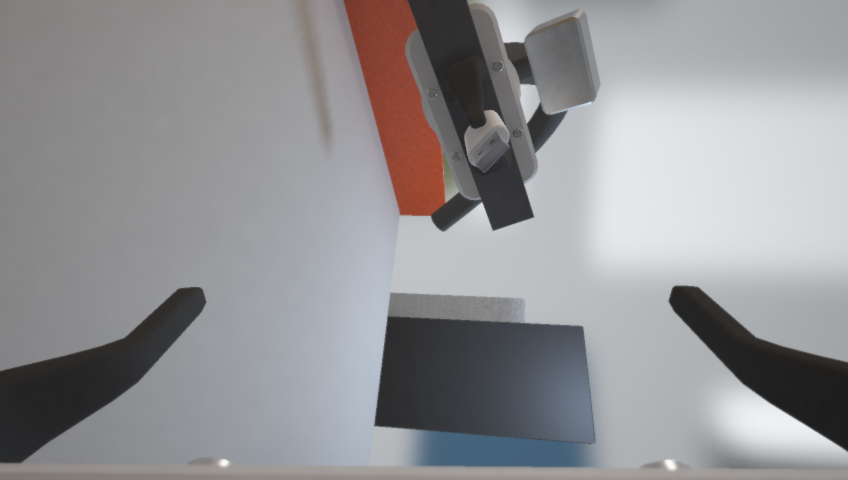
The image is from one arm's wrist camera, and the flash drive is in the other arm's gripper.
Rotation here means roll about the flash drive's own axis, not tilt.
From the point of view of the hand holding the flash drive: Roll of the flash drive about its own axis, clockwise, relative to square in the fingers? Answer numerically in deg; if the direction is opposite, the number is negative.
27
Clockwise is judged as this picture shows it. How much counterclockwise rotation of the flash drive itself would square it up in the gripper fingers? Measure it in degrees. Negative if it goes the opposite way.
-27
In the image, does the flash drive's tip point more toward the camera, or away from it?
Toward
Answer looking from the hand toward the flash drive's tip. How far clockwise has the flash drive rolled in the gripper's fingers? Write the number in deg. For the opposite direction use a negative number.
27
